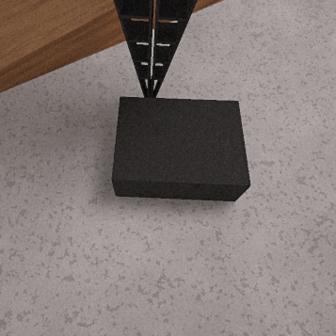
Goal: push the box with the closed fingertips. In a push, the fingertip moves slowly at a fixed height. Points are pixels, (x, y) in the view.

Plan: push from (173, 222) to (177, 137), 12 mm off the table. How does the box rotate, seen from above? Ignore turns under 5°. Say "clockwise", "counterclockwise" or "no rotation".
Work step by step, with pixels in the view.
In the view, it goes mostly up.
The center of mass is at (177, 148).
The push's line passes through the center of mass.
Pushing up, through the center of mass, slides it with almost no turn.
Answer: no rotation
